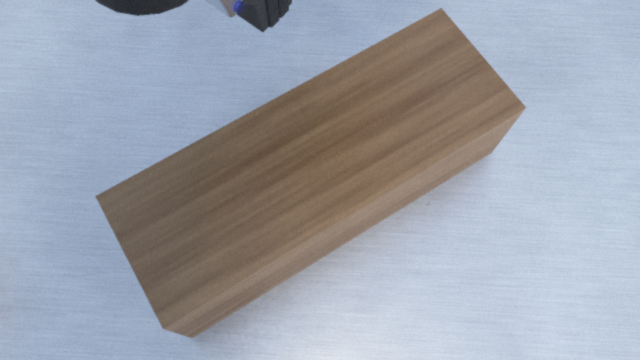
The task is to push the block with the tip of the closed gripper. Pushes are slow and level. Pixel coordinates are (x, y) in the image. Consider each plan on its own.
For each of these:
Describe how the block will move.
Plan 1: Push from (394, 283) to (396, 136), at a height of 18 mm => It slides, and turns counterclockwise by about 25° (seen from above).
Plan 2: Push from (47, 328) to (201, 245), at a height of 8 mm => It slides along with almost no turn.
